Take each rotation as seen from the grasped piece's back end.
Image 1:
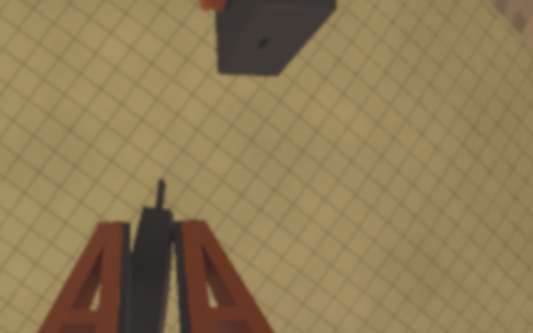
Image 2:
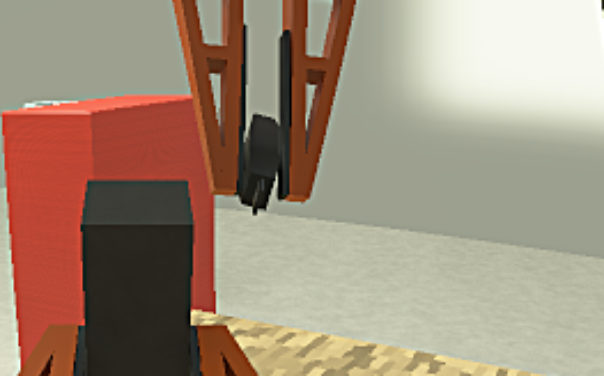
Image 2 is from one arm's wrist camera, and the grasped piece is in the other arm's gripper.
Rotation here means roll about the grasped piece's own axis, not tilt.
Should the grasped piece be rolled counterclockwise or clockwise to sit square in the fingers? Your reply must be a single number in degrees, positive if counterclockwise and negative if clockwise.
-7
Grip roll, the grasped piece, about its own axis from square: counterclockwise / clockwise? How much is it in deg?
counterclockwise, 7°
